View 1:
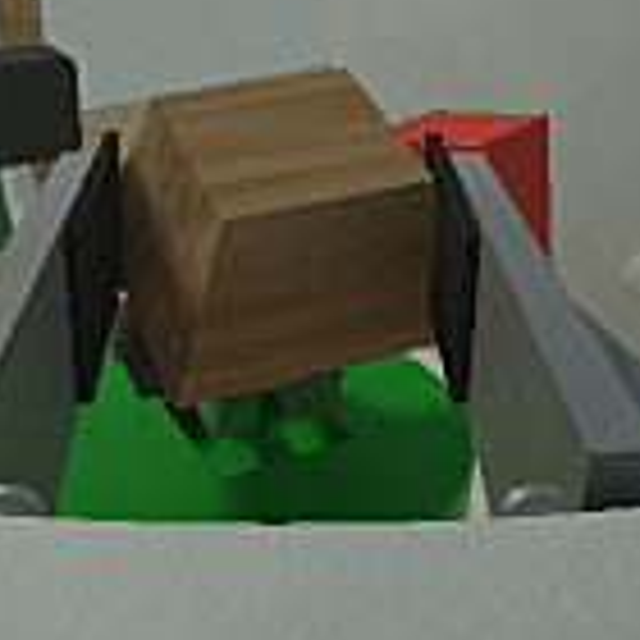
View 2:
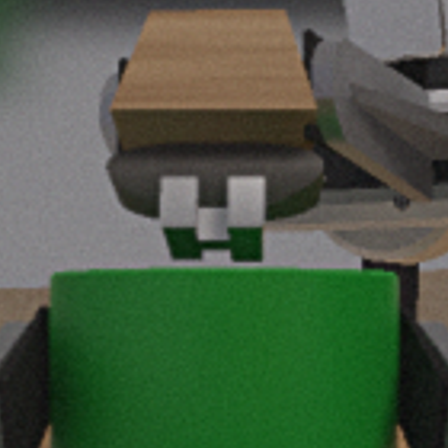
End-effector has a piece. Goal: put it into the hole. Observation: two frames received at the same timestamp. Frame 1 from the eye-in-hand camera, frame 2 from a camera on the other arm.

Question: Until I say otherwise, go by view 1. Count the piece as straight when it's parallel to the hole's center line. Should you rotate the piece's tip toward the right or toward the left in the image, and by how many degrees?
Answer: Toward the right, 6°
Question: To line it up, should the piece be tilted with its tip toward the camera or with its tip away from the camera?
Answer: Tilt it 16° with its tip toward the camera.
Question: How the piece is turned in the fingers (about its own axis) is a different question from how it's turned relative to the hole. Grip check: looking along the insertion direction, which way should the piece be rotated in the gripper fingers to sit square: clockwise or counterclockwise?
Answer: Clockwise
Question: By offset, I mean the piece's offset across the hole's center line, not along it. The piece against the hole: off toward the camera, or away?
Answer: away
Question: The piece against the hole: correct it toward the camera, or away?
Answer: toward the camera
